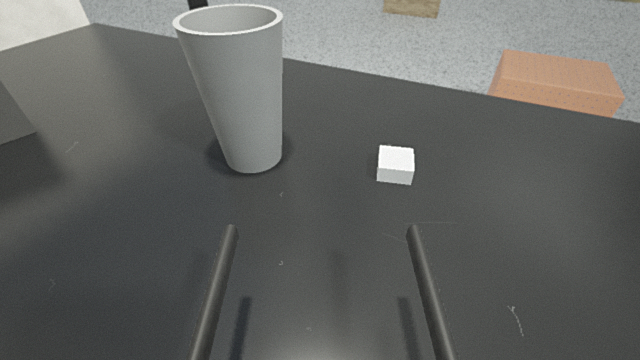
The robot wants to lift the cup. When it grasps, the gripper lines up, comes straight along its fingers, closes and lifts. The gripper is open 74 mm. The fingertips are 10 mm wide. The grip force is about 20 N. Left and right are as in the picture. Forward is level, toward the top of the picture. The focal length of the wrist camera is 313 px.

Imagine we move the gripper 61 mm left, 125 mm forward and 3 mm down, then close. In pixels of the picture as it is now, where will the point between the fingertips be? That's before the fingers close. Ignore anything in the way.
(238, 101)

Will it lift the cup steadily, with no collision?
Yes.
